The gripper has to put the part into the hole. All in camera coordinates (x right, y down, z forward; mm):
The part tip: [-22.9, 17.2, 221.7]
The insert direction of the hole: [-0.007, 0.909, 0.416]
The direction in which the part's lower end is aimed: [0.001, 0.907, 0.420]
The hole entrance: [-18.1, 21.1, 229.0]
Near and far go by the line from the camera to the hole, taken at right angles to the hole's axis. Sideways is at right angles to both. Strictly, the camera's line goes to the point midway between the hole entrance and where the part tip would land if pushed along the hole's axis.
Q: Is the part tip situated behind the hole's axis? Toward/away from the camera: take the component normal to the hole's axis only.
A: no
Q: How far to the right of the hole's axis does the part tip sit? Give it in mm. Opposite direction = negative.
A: -5.4
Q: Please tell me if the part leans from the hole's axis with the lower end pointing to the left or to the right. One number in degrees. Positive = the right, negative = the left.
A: 0
